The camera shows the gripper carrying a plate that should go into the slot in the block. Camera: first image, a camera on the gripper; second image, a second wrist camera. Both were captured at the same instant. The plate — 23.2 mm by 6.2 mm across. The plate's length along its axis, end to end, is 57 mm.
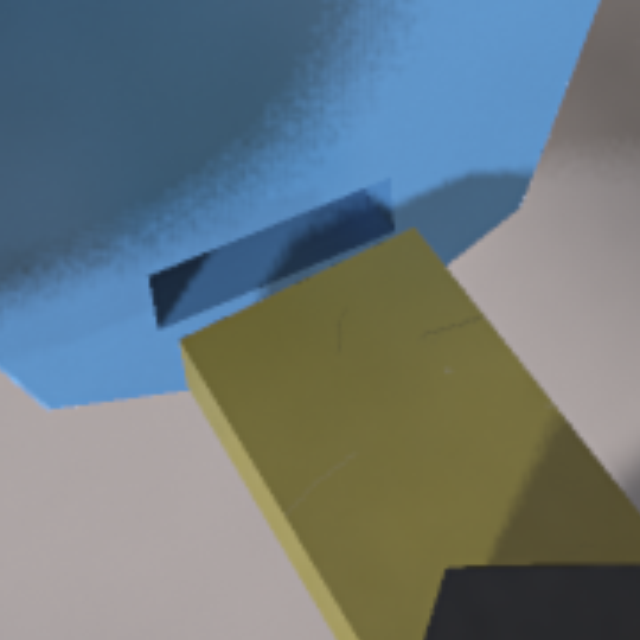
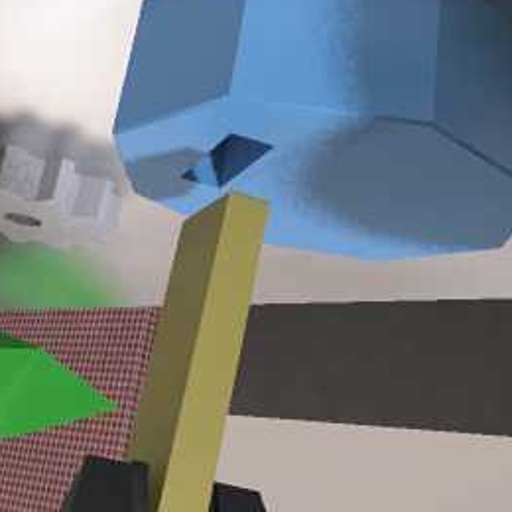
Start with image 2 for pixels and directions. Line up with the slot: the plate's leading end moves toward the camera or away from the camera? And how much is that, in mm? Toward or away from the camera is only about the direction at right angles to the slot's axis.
0 mm
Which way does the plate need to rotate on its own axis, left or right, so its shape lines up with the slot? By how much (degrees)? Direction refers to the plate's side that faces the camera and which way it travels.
1 deg right
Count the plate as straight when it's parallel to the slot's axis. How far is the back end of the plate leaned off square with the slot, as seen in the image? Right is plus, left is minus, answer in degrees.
-3°
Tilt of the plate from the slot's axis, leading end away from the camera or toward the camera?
Toward
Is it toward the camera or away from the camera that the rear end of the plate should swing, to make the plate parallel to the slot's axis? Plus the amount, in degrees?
2 deg toward
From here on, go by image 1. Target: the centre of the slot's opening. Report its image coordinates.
(276, 252)
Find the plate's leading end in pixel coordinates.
(302, 303)
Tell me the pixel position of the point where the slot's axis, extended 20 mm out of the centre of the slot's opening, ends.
(367, 397)
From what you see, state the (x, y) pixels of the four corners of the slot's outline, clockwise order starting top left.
(147, 275), (390, 177), (394, 231), (158, 330)
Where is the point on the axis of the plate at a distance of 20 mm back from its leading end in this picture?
(411, 461)
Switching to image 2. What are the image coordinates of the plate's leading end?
(223, 212)
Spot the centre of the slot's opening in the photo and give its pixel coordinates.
(224, 163)
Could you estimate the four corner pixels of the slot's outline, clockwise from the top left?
(179, 177), (230, 132), (275, 146), (219, 189)
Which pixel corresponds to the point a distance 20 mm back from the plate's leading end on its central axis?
(194, 344)
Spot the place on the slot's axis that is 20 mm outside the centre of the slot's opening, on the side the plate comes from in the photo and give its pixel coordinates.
(203, 288)
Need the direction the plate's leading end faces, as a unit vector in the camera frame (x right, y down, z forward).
[0.23, -0.87, 0.43]
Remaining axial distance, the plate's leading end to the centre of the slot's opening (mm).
8 mm
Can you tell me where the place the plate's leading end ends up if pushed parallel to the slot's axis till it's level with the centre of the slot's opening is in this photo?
(232, 163)
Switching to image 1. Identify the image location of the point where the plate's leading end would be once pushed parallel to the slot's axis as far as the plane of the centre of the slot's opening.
(268, 247)
